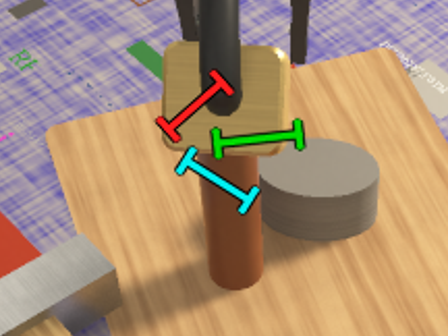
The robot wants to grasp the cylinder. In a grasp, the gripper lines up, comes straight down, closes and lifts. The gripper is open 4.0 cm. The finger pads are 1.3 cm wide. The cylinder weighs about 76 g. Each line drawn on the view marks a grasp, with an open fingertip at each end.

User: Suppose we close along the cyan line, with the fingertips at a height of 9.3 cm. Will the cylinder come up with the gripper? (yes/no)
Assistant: no
